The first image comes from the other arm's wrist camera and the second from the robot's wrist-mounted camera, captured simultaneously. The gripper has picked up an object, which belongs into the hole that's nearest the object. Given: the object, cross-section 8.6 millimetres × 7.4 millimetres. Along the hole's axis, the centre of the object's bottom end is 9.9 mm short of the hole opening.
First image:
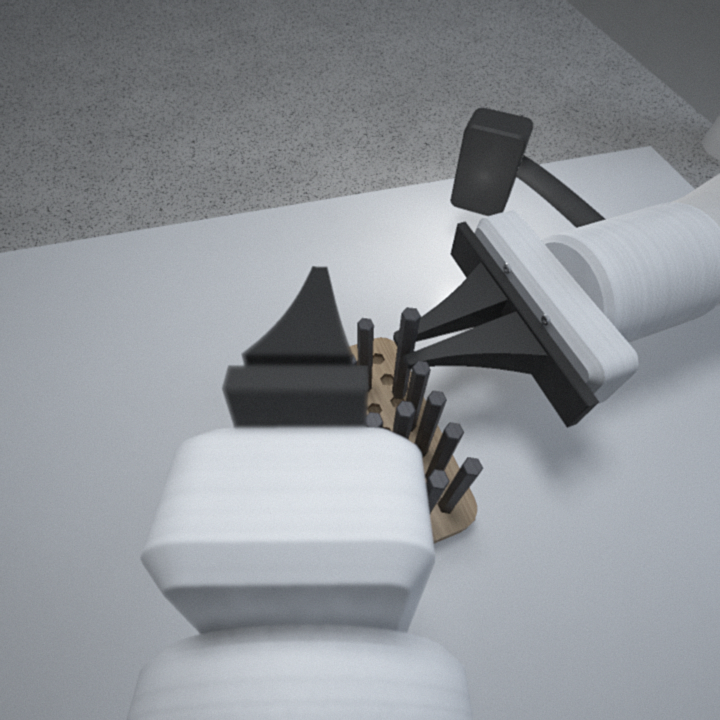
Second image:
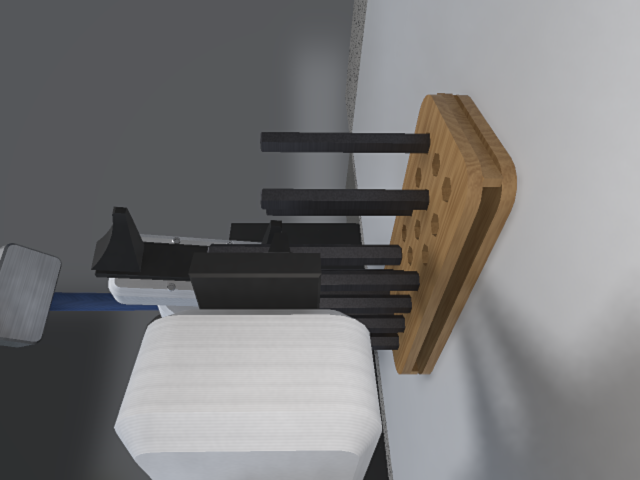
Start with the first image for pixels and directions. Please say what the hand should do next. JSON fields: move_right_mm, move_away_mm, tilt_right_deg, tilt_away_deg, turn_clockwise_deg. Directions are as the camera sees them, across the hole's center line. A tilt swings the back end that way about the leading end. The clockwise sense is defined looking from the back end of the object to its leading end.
{"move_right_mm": 0.0, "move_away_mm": -0.1, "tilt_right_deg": 0, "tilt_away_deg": 0, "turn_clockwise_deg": 0}

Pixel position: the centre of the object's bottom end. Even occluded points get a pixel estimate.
(398, 393)

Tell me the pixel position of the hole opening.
(397, 401)

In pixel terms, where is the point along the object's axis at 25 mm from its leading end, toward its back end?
(402, 371)

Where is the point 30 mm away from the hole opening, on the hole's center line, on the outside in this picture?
(401, 376)

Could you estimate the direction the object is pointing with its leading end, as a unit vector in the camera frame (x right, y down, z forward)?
[0.01, 0.53, 0.85]

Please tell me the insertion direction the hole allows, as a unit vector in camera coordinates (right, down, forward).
[0.00, 0.53, 0.85]

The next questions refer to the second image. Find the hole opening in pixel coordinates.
(425, 255)

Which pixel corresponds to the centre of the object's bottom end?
(400, 254)

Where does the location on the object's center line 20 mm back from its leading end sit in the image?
(349, 254)

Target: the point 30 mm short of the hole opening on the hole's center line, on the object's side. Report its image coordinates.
(349, 254)

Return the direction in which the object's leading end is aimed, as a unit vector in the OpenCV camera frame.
[1.00, 0.00, 0.03]

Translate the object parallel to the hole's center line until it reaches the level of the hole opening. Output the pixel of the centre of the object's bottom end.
(425, 254)

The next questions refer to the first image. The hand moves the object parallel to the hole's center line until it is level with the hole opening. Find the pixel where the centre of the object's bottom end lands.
(397, 401)
